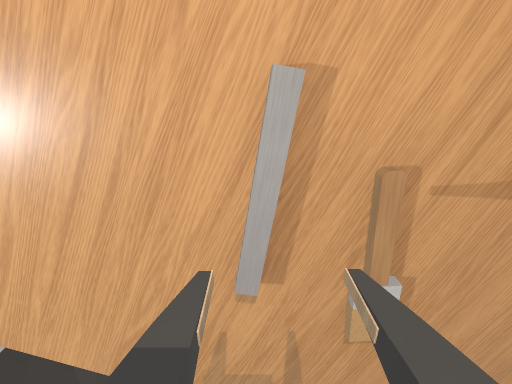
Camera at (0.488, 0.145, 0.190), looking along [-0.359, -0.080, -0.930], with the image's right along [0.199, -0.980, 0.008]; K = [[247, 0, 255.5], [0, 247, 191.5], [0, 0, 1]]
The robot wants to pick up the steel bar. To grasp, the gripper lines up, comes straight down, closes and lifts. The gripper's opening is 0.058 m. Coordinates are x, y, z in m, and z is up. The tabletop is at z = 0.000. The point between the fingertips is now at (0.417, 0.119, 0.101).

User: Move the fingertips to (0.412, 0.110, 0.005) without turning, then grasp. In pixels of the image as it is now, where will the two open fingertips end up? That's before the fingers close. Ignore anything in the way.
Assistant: (241, 201) and (312, 200)

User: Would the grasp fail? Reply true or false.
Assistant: false
